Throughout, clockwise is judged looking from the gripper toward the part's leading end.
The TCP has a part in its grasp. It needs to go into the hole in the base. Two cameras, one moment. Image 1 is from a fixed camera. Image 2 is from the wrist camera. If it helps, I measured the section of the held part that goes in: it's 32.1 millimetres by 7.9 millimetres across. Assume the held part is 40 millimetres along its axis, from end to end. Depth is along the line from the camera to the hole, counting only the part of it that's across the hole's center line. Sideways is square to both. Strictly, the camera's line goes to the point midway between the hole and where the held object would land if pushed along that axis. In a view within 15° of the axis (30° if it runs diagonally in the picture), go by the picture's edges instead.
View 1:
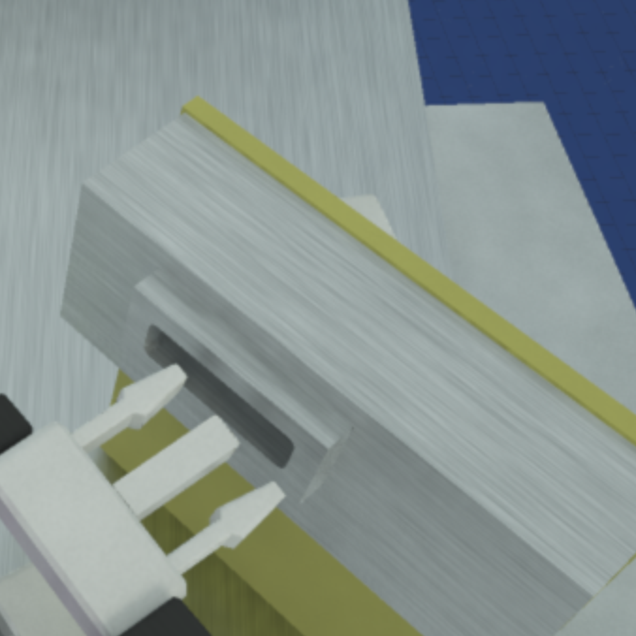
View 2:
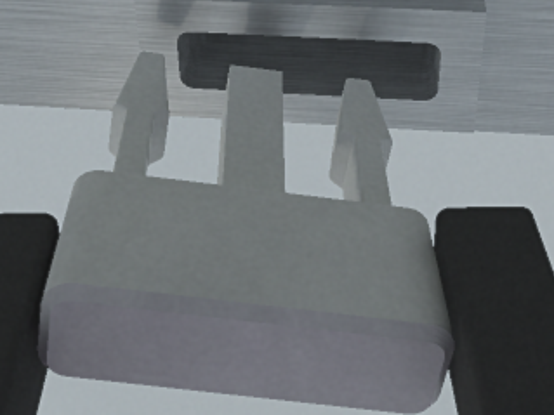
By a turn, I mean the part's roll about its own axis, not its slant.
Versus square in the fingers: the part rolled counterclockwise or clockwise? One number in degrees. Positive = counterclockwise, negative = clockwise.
-10
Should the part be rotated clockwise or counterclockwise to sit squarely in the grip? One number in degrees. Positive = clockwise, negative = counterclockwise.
-10
